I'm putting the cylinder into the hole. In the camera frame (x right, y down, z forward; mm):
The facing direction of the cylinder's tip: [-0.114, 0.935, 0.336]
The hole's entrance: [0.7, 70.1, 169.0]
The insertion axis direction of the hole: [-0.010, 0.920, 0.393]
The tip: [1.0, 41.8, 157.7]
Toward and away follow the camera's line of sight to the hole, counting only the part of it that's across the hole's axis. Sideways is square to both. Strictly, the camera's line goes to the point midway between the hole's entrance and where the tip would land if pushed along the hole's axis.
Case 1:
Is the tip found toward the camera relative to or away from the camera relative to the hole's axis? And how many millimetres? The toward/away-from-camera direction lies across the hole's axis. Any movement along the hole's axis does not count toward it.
1 mm away
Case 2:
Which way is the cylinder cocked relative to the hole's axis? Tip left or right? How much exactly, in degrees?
6° left
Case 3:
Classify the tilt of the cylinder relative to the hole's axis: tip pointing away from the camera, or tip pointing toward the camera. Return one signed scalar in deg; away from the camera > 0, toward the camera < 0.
-3
